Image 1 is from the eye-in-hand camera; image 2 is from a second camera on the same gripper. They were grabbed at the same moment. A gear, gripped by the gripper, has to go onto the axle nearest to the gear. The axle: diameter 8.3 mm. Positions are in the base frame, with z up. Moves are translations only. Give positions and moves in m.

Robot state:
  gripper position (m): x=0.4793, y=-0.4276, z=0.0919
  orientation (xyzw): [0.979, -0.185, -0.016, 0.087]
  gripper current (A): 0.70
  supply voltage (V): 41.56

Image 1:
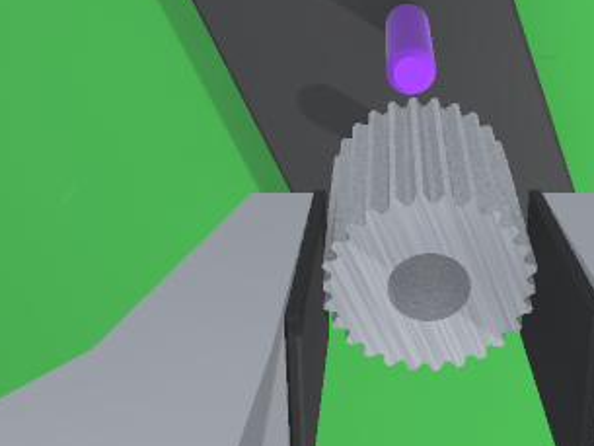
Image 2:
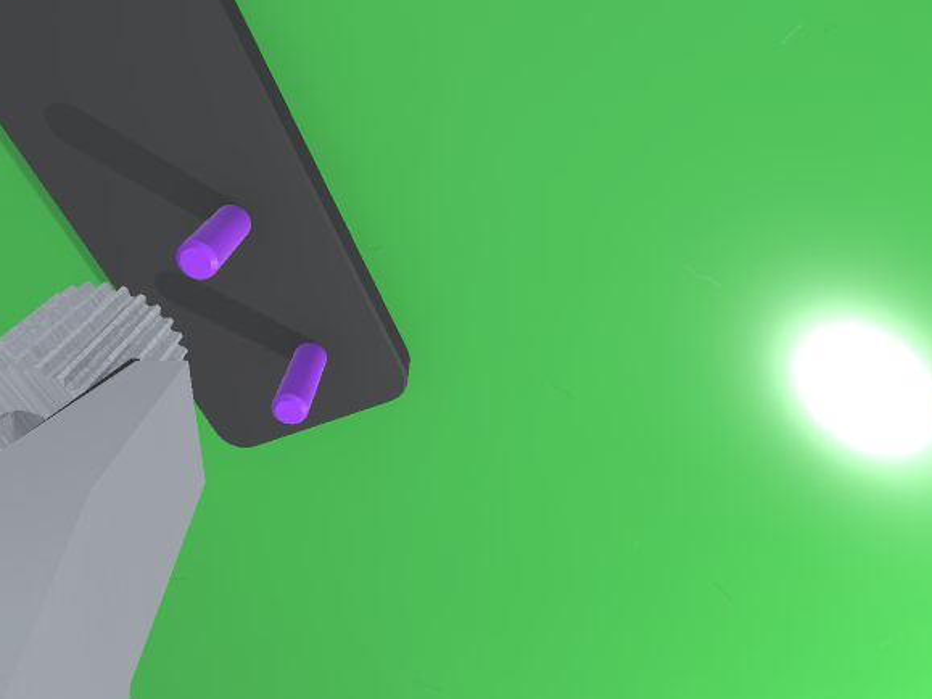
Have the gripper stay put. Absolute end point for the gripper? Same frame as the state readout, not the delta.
x=0.4793, y=-0.4276, z=0.0919
